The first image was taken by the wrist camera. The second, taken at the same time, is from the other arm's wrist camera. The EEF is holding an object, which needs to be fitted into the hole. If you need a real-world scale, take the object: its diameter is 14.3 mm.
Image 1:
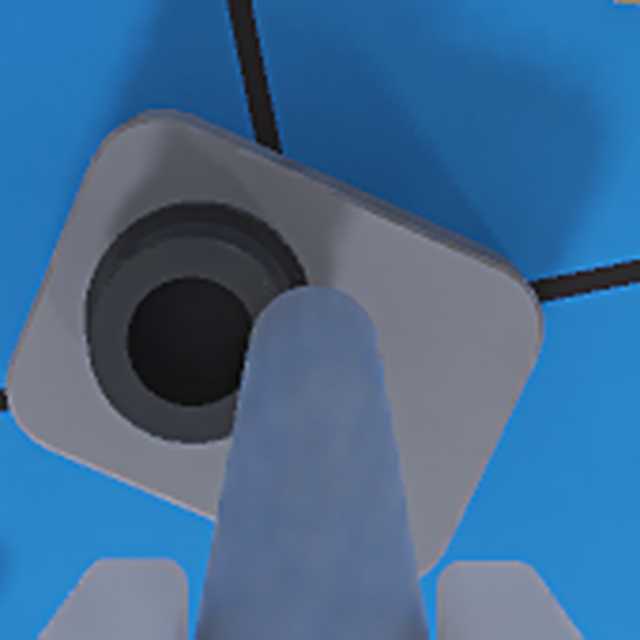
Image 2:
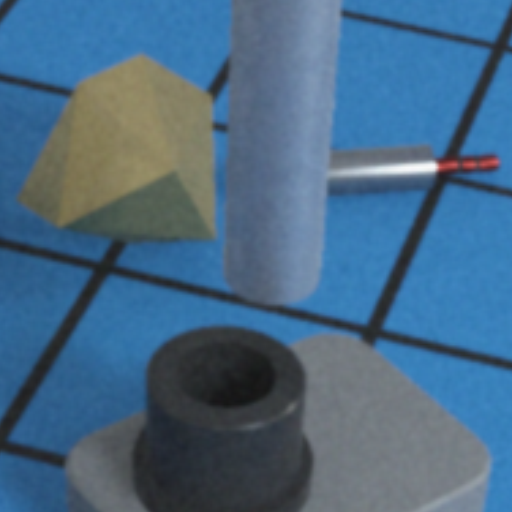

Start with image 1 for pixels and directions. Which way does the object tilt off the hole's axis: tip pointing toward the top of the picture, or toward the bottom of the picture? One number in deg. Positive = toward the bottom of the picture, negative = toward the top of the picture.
0
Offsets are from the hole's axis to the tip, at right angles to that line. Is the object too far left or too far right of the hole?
right
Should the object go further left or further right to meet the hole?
left
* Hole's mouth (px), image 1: [191, 342]
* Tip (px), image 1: [314, 350]
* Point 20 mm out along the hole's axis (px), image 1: [181, 373]
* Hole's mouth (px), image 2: [226, 374]
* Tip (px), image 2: [271, 274]
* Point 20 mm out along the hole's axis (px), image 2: [230, 263]
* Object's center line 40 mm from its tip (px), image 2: [284, 28]
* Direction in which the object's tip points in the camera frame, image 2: [-0.06, 0.65, 0.75]
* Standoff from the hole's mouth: 9 mm
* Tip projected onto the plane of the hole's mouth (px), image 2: [268, 323]
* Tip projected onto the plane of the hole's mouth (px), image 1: [314, 337]
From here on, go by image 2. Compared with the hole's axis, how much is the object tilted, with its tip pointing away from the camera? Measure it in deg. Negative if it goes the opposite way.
0
